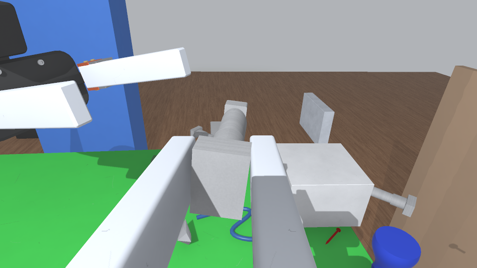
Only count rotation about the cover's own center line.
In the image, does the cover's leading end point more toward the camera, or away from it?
away

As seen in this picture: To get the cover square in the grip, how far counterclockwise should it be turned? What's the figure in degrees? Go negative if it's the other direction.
7

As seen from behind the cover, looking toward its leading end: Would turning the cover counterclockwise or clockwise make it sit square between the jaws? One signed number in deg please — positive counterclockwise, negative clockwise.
7

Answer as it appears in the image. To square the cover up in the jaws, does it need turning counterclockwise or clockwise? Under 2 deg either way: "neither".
counterclockwise

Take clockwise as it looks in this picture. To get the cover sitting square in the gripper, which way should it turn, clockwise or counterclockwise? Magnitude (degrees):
7 deg counterclockwise
